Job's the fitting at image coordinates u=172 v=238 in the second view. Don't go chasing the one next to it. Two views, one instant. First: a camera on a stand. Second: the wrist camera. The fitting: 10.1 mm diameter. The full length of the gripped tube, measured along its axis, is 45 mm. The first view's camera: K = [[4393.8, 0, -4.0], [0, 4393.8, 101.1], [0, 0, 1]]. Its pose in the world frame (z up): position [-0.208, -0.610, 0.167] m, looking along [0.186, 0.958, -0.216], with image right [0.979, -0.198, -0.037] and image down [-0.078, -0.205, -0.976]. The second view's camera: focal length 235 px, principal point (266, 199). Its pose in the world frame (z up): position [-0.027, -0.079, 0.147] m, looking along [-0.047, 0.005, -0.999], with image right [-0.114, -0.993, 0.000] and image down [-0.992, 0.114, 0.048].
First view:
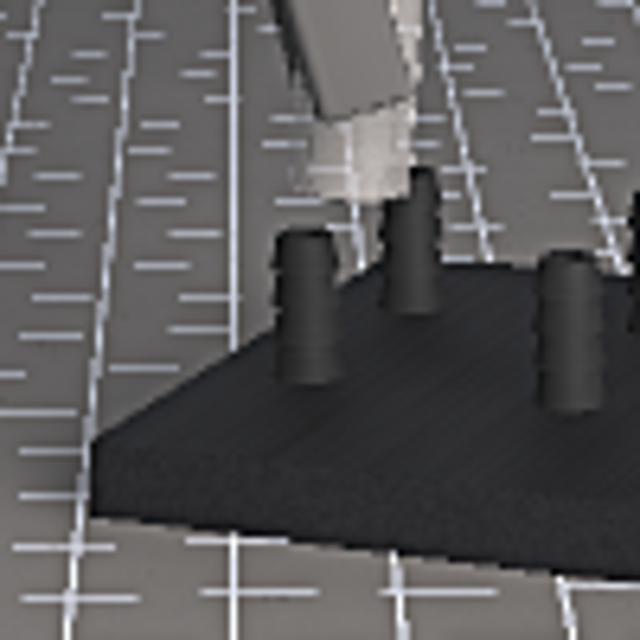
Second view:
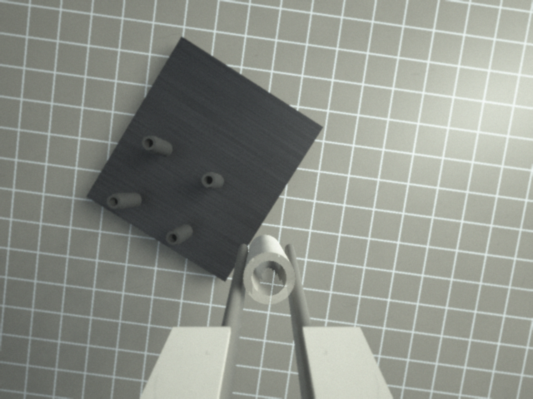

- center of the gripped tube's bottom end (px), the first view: (348, 186)
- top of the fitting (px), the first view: (304, 233)
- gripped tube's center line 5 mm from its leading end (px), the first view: (351, 149)
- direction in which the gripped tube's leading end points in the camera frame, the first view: [-0.05, 0.97, 0.25]
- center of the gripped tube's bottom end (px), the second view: (264, 250)
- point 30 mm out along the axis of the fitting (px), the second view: (146, 252)
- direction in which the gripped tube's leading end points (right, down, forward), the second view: [-0.04, 0.03, 1.00]
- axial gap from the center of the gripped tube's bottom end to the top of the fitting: 19.7 mm
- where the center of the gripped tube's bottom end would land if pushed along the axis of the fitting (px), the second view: (265, 241)
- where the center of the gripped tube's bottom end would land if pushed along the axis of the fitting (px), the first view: (351, 333)

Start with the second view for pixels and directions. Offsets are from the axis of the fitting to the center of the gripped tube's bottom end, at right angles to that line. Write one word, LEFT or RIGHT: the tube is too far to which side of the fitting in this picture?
RIGHT

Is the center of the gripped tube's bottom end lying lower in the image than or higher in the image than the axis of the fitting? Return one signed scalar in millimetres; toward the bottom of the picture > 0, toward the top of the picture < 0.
+2.1

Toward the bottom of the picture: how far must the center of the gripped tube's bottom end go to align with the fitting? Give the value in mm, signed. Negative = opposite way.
-2.1

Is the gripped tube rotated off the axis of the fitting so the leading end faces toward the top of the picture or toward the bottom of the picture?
down

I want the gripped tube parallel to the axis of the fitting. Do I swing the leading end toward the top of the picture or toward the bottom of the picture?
up
